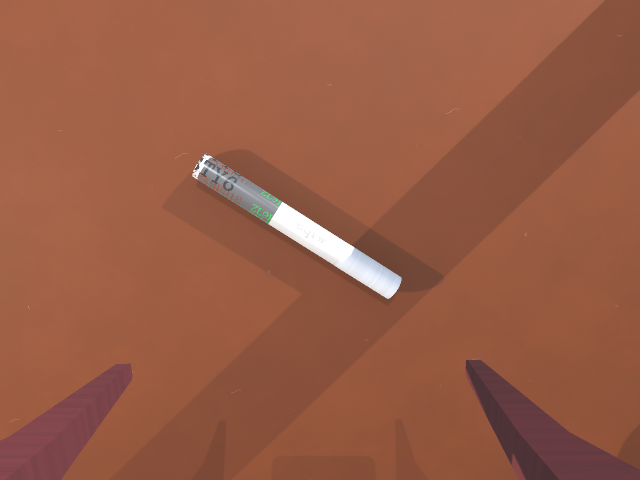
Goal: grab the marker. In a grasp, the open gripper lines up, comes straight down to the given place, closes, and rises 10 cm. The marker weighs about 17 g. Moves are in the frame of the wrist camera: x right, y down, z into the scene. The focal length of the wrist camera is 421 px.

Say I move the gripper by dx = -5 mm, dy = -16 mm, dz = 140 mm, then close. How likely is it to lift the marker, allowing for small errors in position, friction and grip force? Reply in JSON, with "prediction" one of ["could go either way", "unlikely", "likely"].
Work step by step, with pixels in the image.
Open fingertips: (223, 276) and (379, 273)
Their height above the table: 10 mm
Way in: a finger hits the marker at (380, 279).
Answer: {"prediction": "unlikely"}

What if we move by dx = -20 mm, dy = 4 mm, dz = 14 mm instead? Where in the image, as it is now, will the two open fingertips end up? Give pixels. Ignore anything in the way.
(89, 368) and (389, 364)

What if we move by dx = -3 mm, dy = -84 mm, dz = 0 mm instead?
(120, 83) and (454, 74)
